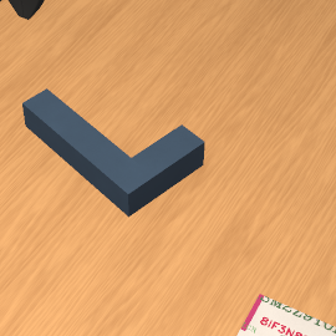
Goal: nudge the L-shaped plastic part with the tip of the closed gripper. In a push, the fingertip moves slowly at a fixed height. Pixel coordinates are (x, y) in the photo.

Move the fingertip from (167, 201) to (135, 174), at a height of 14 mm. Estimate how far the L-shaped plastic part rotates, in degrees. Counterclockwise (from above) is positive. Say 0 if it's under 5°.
0
